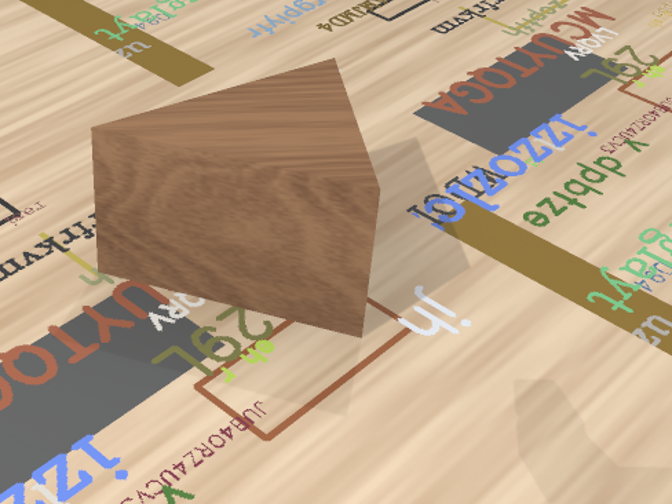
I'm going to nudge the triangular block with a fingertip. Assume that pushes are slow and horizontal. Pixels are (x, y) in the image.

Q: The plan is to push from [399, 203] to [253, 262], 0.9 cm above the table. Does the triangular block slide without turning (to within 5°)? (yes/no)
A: no
